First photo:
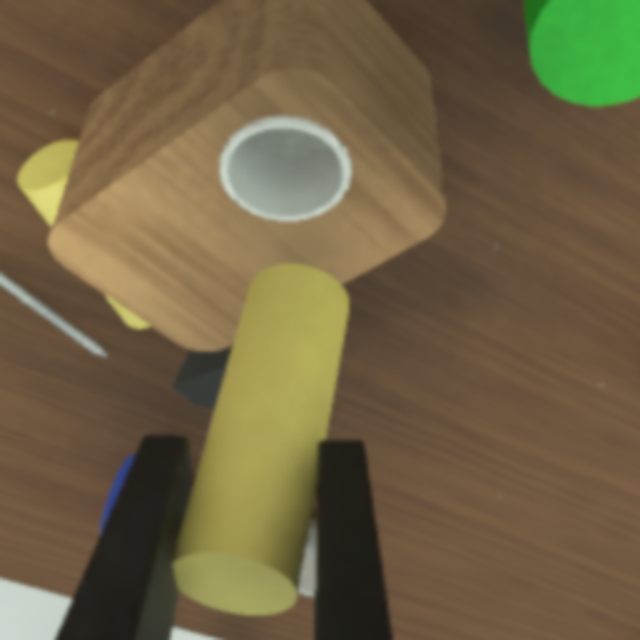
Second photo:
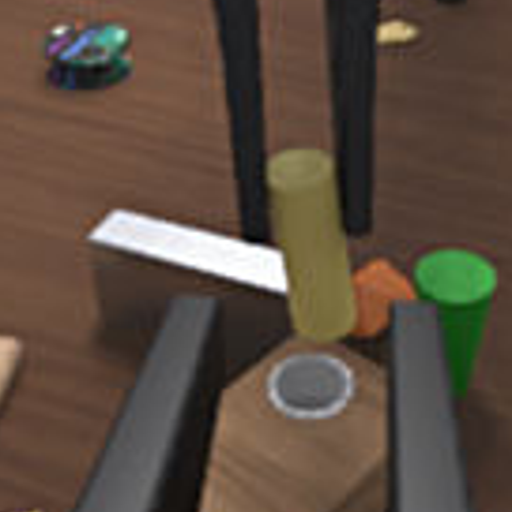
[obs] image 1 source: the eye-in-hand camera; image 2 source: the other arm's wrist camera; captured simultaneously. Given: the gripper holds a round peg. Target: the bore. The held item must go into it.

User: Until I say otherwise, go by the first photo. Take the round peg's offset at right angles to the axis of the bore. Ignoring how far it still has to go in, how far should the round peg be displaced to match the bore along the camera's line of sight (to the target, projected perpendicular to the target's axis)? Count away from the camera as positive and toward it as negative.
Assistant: -3.4 mm

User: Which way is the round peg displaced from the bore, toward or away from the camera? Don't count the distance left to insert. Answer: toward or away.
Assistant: away

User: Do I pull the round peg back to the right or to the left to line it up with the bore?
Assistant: left

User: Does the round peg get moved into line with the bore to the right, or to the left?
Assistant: left
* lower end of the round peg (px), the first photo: (298,299)
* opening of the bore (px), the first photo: (285,174)
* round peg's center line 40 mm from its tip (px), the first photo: (244,533)
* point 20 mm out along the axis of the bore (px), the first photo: (279,257)
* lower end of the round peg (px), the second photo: (325,319)
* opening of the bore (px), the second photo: (310,383)
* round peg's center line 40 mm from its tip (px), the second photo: (302,192)
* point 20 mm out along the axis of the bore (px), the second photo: (310,327)
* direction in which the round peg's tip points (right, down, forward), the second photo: [0.10, 0.84, 0.54]
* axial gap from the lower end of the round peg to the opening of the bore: 25.5 mm
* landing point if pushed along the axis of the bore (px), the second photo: (324,392)
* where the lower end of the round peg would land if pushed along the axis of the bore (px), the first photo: (303,190)
